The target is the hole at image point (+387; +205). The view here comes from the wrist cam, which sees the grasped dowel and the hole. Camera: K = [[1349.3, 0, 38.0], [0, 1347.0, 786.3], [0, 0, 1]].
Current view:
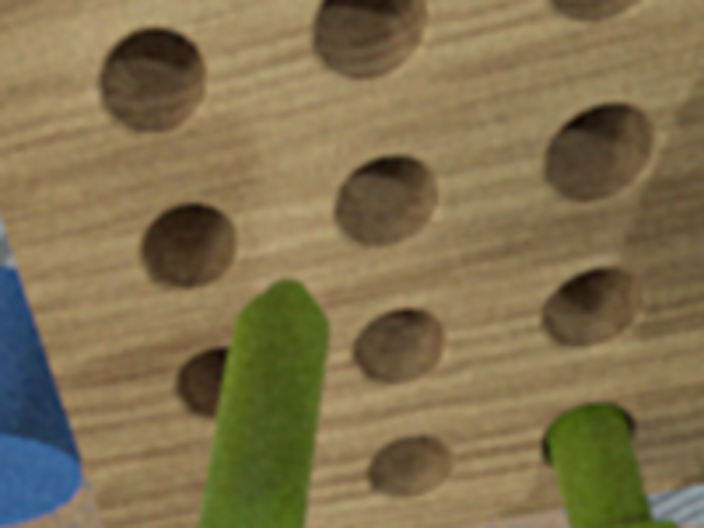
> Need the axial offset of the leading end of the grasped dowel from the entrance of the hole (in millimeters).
21.4
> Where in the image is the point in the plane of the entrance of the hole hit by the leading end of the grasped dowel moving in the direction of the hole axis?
(277, 184)
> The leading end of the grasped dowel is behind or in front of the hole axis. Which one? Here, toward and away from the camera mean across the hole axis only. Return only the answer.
in front
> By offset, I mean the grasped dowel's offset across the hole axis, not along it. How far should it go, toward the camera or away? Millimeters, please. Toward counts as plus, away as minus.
-5.8 mm
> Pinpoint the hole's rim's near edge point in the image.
(383, 159)
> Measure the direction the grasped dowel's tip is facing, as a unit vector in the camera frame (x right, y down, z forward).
[0.20, -0.83, 0.53]
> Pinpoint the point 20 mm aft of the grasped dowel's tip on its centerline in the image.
(266, 425)
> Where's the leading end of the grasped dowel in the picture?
(287, 295)
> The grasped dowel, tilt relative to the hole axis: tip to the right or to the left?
right
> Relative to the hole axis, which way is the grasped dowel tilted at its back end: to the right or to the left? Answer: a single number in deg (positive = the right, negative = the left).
-9
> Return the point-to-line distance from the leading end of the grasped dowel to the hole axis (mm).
13.2
